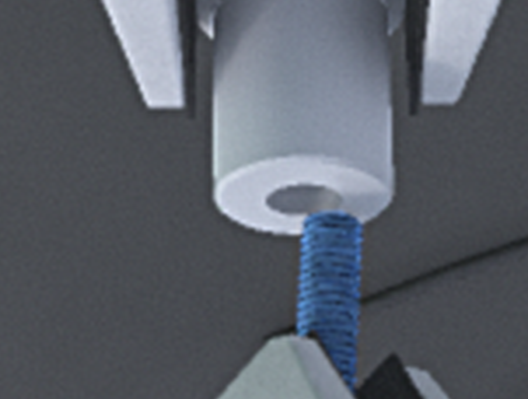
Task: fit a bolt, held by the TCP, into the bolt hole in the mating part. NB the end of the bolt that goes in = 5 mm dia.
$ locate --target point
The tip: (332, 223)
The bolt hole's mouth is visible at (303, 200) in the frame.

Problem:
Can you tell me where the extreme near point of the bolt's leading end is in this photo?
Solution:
(332, 210)
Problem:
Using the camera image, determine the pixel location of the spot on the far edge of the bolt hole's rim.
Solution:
(304, 216)
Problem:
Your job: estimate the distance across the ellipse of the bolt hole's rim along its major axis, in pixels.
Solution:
76
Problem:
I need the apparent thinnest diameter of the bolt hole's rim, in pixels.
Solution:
32
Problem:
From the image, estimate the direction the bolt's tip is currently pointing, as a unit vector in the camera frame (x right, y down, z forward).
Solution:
[0.05, -0.98, 0.20]
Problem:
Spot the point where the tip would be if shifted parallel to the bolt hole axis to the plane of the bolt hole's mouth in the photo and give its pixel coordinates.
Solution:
(332, 207)
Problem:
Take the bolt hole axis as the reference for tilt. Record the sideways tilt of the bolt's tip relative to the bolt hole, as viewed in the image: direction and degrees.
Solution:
Right, 4°
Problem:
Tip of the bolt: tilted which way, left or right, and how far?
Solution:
4° to the right
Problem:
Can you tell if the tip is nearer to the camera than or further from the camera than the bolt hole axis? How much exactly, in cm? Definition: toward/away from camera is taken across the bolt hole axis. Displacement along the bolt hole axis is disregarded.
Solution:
0.2 cm further
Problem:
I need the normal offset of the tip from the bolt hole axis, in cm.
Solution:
0.3
